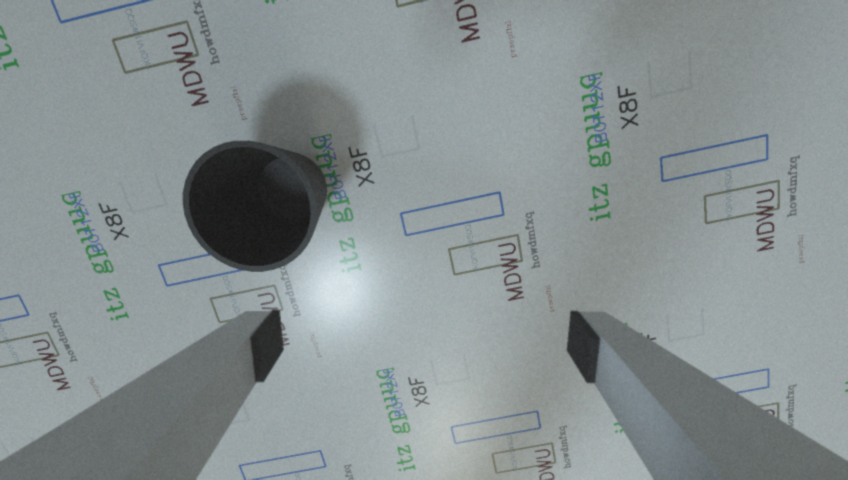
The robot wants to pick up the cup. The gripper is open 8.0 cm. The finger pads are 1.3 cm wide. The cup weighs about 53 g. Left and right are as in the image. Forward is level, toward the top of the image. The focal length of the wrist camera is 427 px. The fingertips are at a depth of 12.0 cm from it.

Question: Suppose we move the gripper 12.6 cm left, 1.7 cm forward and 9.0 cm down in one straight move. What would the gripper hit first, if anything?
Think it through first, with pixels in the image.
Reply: Path of the gripper's tip: (425, 330) to (158, 208)
Height above the table: 20.0 cm to 11.1 cm
Nothing is in the way.
Answer: Nothing
